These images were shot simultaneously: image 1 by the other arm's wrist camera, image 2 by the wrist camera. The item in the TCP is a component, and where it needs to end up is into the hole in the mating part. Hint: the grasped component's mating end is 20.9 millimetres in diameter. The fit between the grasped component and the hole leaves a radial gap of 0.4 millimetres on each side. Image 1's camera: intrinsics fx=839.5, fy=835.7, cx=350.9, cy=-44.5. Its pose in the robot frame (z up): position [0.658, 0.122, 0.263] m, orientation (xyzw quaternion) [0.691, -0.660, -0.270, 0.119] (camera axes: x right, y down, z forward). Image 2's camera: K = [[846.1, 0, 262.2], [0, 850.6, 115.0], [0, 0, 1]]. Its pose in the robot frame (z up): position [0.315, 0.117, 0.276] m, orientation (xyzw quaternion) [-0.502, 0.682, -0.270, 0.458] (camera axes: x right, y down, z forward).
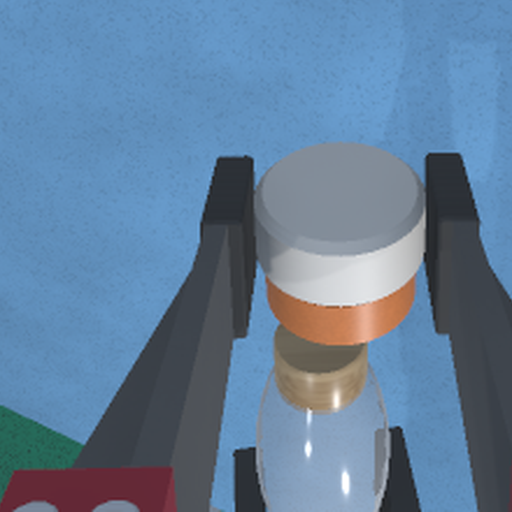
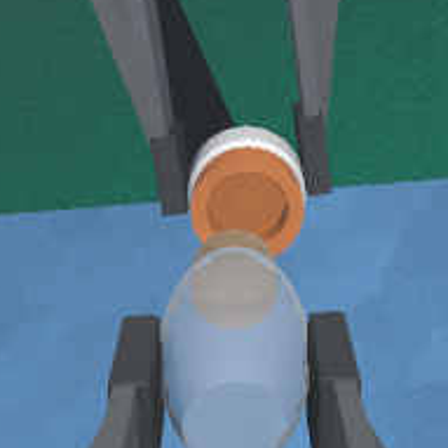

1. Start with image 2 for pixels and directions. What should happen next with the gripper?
Shift the component 4.1 mm right and 6.0 mm towards the camera. Then push it straight in.
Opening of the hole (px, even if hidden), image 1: (340, 285)
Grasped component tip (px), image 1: (320, 335)
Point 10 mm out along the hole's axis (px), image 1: (341, 321)
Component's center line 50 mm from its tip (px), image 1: (323, 487)
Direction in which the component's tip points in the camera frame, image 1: [0.00, -0.92, -0.39]
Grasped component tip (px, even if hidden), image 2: (233, 266)
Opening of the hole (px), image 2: (247, 211)
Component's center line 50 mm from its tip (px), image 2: (235, 386)
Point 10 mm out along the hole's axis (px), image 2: (248, 227)
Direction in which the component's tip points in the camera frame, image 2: [-0.04, -0.29, 0.96]
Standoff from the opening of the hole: 19.9 mm
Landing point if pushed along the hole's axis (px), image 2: (233, 232)
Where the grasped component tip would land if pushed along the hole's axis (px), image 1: (318, 266)
